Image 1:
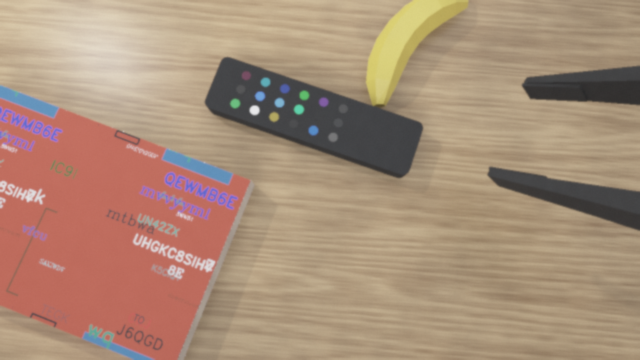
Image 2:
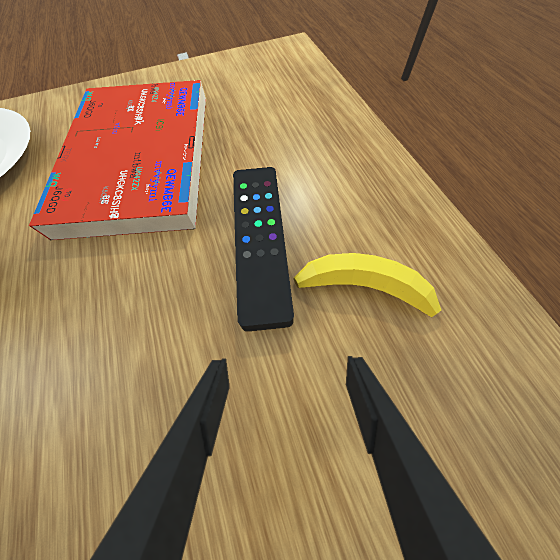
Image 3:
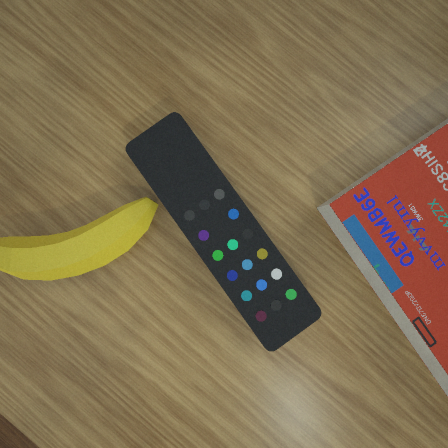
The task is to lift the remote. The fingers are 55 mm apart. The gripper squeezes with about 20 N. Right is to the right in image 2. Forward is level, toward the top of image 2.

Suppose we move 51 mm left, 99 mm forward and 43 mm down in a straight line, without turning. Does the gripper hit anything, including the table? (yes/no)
no
